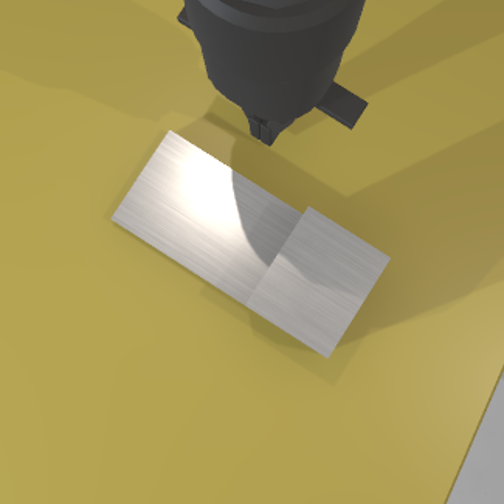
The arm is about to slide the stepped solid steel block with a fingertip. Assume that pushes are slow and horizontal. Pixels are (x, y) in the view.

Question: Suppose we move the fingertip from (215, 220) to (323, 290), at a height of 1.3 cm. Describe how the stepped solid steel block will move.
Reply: It slides along with almost no turn.
